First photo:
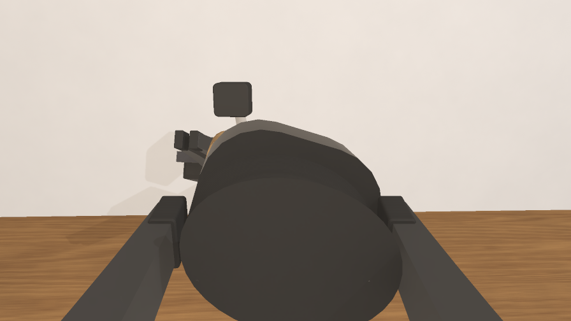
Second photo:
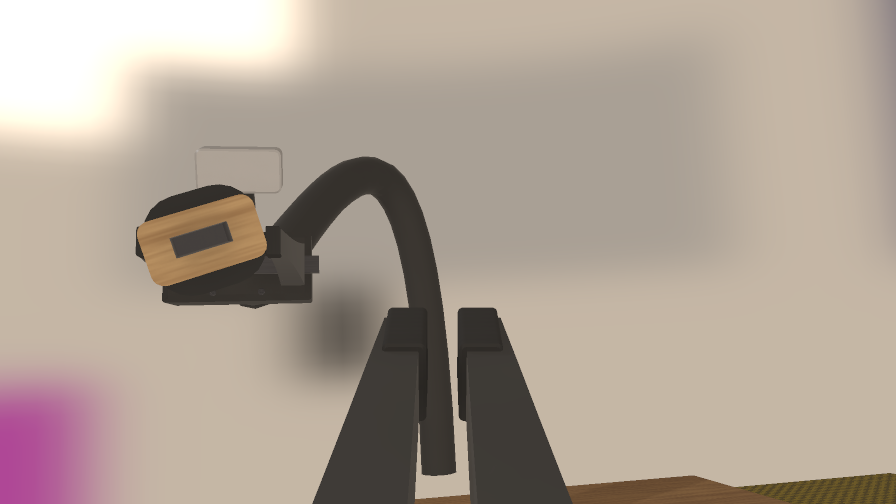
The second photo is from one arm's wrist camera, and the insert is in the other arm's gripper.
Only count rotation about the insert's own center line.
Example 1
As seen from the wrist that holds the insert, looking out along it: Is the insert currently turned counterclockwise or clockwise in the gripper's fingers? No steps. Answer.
Clockwise
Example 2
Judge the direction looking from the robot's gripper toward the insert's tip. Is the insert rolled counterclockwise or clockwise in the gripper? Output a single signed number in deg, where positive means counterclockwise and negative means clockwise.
-17.5
